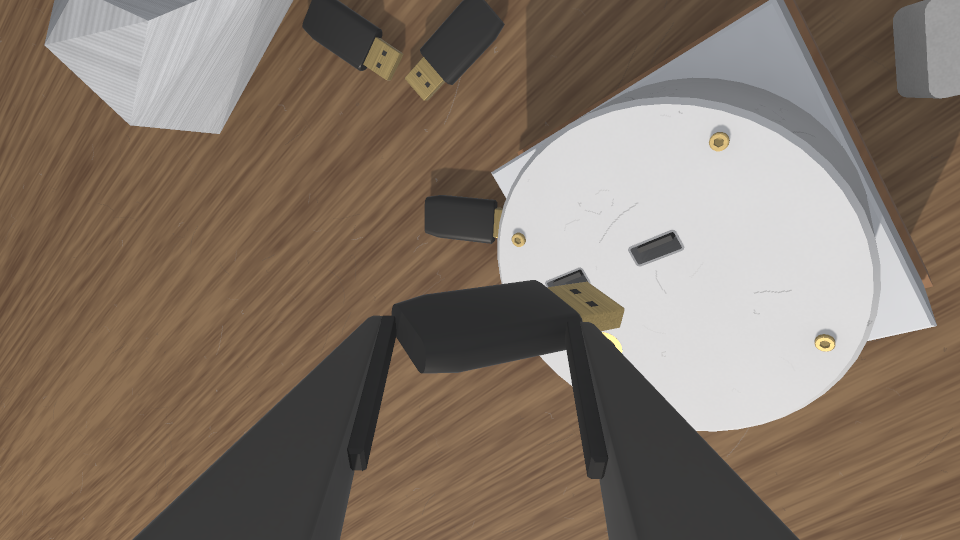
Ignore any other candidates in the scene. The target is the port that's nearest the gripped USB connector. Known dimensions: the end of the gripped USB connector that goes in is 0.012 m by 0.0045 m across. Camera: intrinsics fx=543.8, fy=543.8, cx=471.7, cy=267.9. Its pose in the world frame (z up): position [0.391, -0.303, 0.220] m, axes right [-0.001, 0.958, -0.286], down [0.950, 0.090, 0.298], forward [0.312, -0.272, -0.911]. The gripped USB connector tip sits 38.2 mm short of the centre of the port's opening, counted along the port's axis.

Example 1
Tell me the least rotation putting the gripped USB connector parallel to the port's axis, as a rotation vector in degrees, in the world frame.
[-32, 9, 7]
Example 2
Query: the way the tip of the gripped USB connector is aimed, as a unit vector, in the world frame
[0.04, 0.72, -0.70]
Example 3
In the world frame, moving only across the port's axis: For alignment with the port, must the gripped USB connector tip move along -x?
No
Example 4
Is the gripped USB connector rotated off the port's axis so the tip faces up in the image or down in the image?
Down
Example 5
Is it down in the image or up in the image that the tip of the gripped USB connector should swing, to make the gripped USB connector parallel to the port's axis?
Up
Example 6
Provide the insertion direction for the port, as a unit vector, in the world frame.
[-0.15, 0.23, -0.96]
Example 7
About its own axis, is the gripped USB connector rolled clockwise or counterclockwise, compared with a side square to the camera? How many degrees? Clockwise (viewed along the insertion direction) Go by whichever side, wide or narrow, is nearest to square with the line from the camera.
35° clockwise
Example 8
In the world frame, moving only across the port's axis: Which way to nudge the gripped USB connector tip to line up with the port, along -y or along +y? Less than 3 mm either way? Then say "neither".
neither
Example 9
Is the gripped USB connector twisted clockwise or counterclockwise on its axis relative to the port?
Clockwise
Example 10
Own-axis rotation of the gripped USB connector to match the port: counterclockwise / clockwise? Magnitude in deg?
39° counterclockwise
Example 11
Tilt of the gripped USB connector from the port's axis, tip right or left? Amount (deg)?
33° right
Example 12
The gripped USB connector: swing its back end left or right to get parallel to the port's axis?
Right
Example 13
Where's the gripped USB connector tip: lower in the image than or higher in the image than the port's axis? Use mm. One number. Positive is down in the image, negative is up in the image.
-3.1
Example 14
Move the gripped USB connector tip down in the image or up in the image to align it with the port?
Down
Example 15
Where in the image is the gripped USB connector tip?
x=603, y=303
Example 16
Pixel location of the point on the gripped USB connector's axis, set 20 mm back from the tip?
x=520, y=317
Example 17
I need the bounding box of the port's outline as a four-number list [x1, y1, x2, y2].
[629, 231, 682, 264]
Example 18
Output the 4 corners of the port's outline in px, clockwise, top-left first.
x=629, y=249, x=673, y=231, x=682, y=248, x=638, y=264
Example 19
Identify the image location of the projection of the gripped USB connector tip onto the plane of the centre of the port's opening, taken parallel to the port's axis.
x=649, y=236
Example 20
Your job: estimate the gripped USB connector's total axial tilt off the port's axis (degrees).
34
